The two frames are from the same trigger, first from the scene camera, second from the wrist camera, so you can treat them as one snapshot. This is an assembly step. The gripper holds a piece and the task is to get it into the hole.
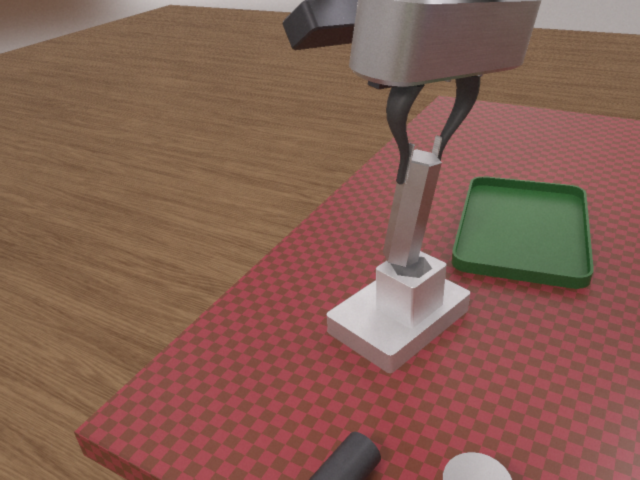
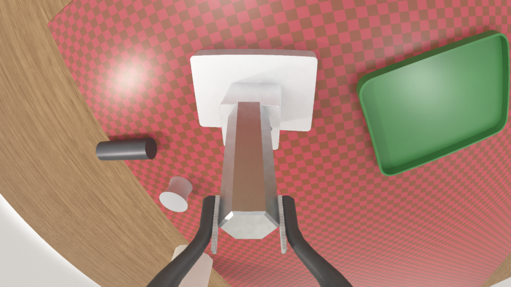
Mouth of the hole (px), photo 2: (249, 127)
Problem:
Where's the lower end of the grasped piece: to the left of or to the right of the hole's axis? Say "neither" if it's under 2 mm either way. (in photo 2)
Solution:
Left
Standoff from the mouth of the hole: 2.3 mm
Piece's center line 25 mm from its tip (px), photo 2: (248, 138)
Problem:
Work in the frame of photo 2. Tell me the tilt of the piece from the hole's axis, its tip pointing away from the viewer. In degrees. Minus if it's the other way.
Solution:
-3
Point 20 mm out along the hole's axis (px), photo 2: (245, 144)
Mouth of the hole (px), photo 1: (411, 265)
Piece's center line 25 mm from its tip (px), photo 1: (405, 231)
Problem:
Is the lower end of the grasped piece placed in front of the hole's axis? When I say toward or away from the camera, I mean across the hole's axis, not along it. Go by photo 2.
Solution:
Yes
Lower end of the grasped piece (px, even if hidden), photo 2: (248, 115)
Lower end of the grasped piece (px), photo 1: (399, 257)
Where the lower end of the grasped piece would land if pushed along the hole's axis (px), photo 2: (249, 114)
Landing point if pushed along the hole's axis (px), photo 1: (399, 260)
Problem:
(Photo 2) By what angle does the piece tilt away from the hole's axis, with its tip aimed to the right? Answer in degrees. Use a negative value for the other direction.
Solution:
-9
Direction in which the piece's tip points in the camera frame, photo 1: [-0.11, 0.85, 0.52]
